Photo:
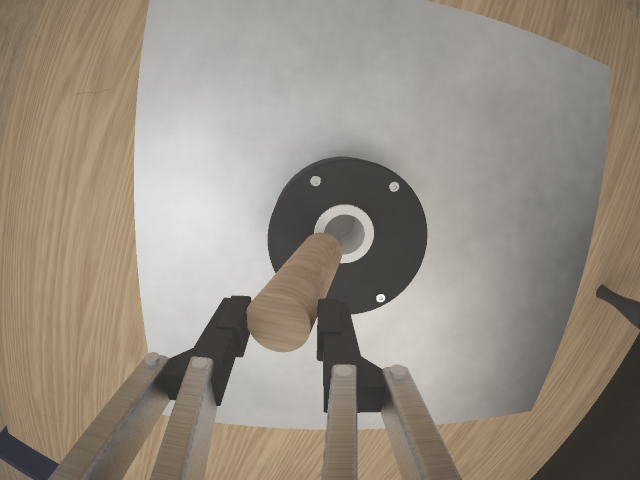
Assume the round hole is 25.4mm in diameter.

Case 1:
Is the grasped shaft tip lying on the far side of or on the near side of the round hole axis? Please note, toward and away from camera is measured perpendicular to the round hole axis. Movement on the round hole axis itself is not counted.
far side

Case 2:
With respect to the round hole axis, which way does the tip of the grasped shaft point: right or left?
right

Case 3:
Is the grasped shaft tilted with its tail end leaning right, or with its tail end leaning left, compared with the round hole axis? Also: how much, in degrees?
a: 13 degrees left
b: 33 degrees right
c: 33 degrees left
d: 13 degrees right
a

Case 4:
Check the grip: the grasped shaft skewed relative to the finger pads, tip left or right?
right

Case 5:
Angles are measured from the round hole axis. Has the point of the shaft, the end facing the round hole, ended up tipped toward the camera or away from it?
Away from it

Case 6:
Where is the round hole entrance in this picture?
(344,234)

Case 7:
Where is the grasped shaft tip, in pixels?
(321,252)

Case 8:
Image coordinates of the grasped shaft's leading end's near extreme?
(315,233)

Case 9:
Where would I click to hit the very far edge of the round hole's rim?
(350,253)

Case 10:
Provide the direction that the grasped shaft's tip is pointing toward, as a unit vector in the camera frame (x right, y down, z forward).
[0.18, -0.25, 0.95]

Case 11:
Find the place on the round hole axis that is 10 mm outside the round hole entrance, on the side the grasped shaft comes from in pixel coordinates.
(346,239)

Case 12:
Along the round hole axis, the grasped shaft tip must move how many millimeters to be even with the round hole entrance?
12 mm

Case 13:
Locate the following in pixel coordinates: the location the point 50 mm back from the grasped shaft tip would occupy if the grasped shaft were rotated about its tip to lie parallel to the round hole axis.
(328,286)

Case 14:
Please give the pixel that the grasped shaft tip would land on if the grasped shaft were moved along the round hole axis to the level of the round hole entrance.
(320,246)

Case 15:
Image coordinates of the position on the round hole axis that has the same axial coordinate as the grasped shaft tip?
(347,240)
